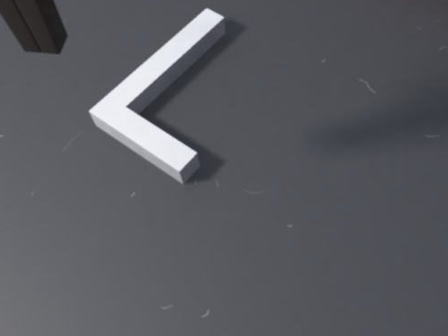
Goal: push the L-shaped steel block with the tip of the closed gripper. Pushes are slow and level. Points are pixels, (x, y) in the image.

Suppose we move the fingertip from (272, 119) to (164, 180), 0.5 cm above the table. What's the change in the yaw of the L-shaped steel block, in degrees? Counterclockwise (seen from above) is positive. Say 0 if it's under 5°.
-24
